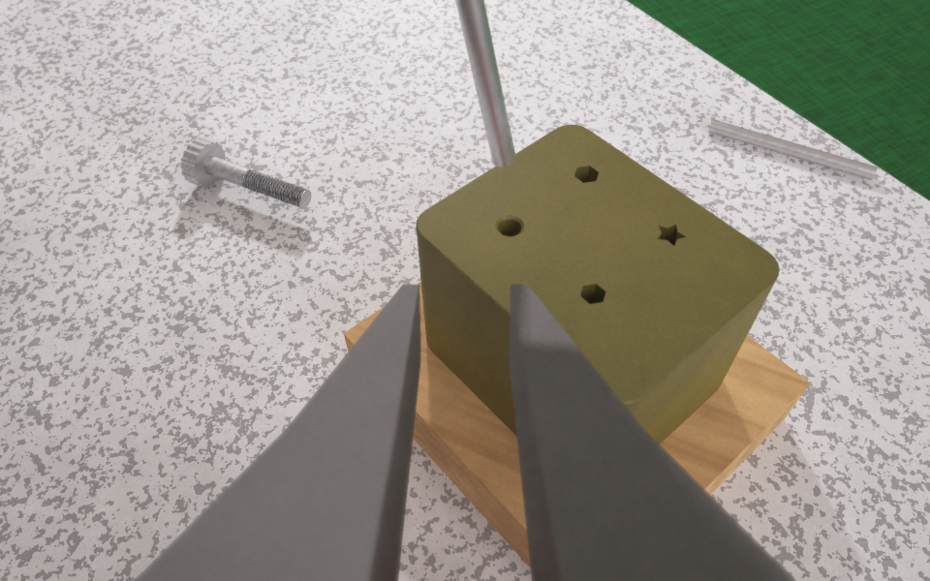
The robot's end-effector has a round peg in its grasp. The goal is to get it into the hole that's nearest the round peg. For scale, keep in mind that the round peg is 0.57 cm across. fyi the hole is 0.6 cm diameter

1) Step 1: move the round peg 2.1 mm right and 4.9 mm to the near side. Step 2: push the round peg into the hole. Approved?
Not yet. Tilt the round peg's back end 12 deg right and 7 deg to the near side, pivoting on its bottom. Then make that move, and slide it straight in.
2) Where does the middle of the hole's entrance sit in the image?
(509, 225)
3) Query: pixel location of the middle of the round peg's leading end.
(504, 159)
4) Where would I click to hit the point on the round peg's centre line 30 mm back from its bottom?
(479, 44)
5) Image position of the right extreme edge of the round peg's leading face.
(516, 158)
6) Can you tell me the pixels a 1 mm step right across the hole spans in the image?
3.9
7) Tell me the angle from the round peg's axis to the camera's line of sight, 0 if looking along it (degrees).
55 deg
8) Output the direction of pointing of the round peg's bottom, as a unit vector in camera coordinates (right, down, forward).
[0.21, 0.69, 0.69]
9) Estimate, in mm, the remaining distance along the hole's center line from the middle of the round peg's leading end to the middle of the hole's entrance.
17.9 mm
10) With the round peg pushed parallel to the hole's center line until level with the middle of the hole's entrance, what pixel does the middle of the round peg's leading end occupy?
(502, 211)
